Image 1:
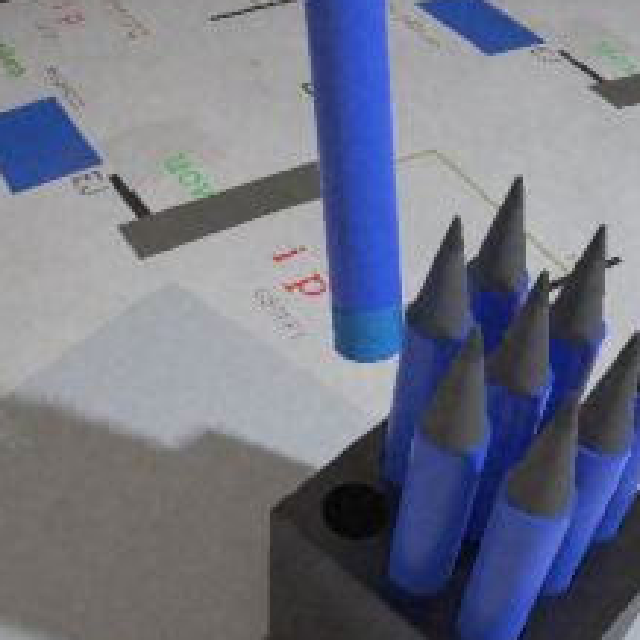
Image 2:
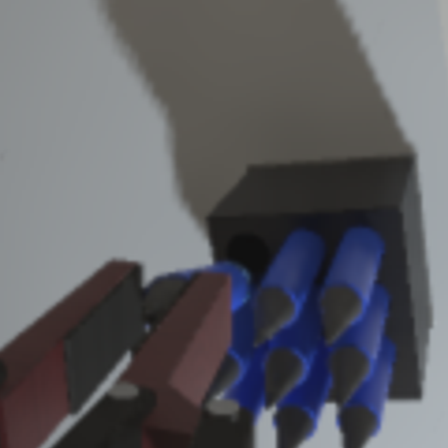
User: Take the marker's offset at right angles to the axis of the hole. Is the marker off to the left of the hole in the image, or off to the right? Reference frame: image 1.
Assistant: It's off to the left.
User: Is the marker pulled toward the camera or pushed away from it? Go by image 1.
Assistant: pushed
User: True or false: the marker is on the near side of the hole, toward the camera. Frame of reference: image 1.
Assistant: False
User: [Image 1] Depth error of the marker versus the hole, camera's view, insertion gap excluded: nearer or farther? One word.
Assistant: farther
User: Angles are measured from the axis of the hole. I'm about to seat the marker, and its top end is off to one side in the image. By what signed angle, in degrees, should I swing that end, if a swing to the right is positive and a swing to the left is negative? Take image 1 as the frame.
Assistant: 9°
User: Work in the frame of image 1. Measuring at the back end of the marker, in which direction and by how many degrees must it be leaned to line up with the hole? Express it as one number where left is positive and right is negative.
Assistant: -9°
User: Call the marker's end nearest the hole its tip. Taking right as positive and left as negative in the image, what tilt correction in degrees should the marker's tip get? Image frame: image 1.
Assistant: -9°
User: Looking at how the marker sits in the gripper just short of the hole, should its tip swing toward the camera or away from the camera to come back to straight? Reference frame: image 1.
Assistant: Its tip should swing 19° away from the camera.
